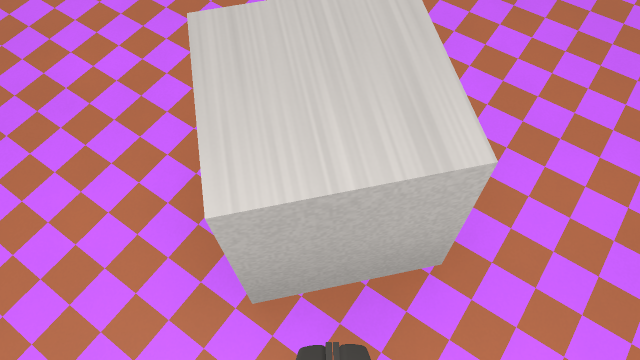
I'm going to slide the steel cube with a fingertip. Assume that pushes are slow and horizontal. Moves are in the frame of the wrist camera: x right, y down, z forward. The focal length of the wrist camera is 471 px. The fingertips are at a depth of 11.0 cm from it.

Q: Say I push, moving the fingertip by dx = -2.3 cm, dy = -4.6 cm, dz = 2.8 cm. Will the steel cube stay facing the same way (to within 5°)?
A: No.

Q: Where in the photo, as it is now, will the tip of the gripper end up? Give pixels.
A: [249, 165]

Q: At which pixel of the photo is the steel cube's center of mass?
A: [326, 151]

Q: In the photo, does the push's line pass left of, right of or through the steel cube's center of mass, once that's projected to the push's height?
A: Left of it
